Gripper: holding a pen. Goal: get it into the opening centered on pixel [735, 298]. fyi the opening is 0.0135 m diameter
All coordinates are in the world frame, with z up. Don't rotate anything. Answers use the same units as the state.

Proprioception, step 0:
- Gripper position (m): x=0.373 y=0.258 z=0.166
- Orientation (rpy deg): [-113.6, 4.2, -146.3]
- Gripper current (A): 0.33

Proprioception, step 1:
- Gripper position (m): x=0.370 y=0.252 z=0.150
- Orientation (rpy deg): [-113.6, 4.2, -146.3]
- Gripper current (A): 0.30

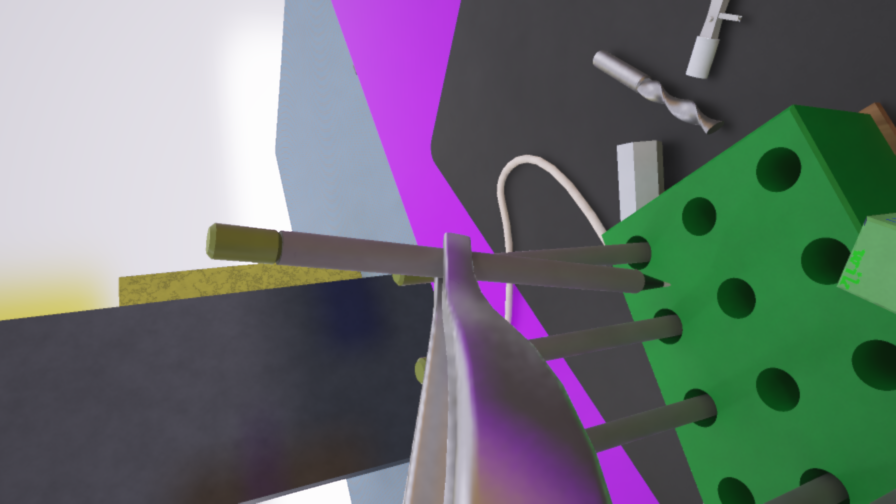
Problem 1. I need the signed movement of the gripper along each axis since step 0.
x=-0.003 y=-0.006 z=-0.016
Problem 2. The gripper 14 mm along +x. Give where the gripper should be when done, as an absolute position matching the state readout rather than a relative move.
x=0.384 y=0.252 z=0.150
